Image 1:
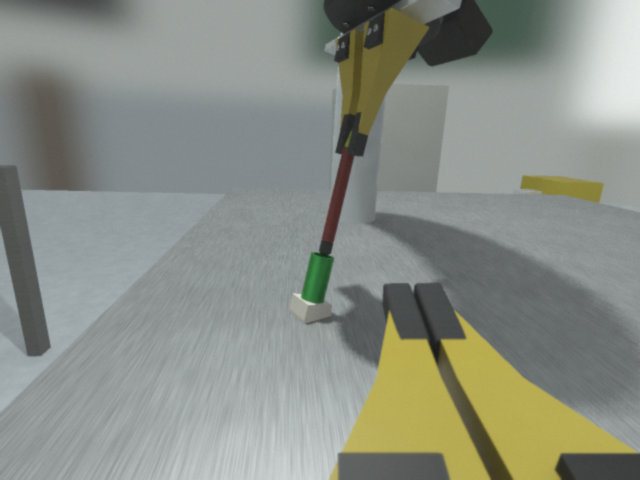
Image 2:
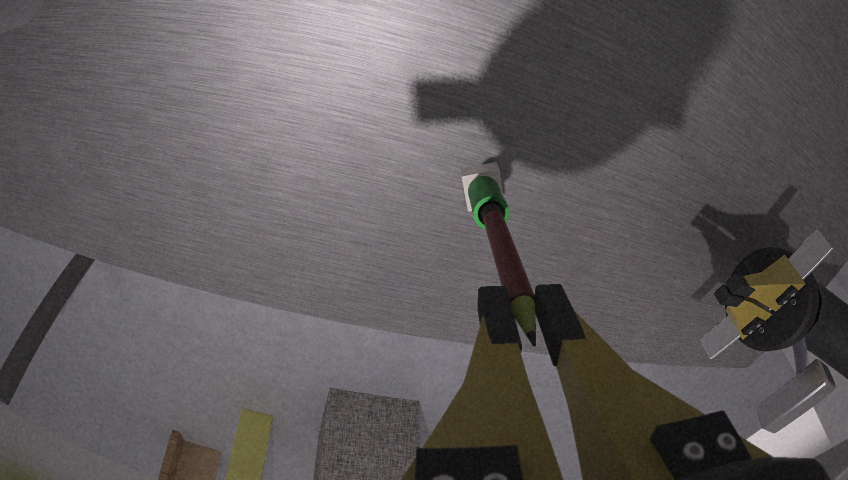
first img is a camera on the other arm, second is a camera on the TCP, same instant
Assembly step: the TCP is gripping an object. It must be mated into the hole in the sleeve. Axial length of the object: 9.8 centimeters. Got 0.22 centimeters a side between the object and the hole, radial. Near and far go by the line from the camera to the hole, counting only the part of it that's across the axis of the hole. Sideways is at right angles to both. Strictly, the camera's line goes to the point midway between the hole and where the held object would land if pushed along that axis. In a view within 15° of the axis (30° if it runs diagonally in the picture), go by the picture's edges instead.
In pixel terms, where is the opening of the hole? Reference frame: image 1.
[322, 255]

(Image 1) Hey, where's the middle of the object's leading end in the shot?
[324, 253]

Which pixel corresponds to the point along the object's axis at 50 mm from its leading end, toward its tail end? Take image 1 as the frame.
[340, 188]

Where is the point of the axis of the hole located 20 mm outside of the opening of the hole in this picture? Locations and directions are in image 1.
[328, 229]

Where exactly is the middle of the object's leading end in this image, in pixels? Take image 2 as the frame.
[491, 212]

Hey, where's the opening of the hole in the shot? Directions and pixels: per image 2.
[491, 213]

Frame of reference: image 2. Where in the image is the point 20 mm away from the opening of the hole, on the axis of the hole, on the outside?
[497, 230]

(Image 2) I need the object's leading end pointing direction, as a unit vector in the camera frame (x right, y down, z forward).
[0.02, -0.44, 0.90]

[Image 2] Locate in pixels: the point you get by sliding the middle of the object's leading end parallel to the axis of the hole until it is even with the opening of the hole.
[490, 210]

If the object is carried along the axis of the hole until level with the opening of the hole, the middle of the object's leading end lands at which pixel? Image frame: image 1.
[324, 255]
